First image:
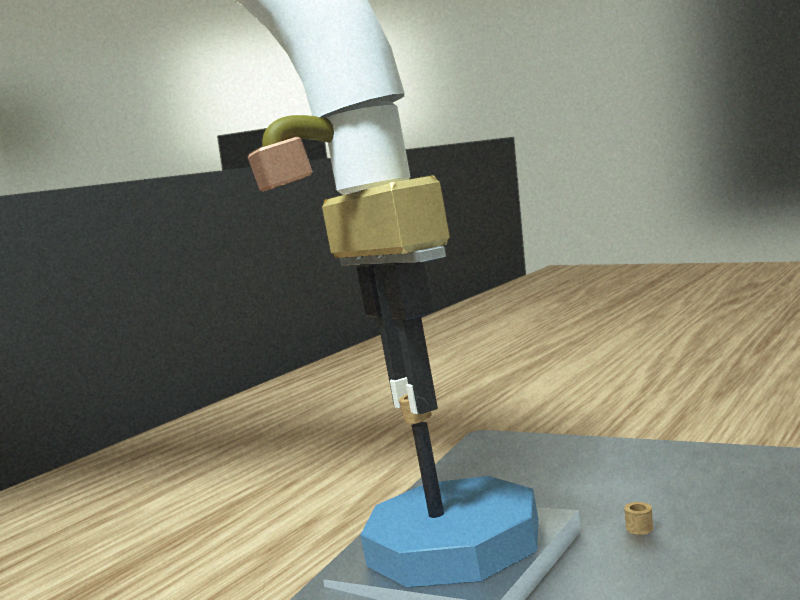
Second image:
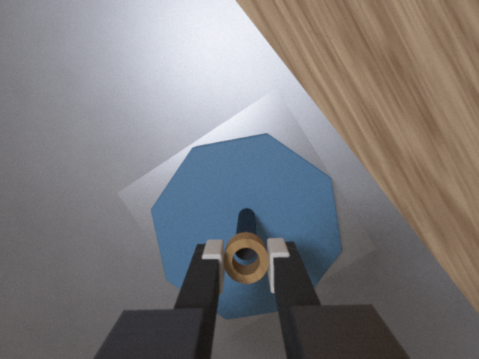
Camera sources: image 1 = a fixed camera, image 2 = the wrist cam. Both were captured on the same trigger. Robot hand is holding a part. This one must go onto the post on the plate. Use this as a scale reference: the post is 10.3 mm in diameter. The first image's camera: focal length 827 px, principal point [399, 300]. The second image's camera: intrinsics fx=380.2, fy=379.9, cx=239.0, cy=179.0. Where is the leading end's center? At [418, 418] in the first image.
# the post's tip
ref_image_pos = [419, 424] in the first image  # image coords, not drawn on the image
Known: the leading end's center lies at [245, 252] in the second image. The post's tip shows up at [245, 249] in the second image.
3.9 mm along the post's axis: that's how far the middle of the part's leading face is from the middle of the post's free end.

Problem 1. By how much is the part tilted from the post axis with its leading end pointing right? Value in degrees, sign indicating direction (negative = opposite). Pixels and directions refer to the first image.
6
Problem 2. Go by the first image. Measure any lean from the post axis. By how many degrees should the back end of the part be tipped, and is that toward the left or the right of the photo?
6°, toward the right.
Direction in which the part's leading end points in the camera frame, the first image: [0.29, 0.95, 0.16]
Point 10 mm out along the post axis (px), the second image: [245, 256]
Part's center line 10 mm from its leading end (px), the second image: [245, 258]
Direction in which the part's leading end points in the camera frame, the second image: [0.01, -0.03, 1.00]
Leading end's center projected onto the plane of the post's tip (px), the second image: [245, 249]
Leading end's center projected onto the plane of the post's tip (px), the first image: [419, 424]
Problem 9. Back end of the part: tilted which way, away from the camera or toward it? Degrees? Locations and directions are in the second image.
Toward the camera, 6°
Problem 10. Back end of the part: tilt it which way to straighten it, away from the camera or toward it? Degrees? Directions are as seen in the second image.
Away from the camera, 6°
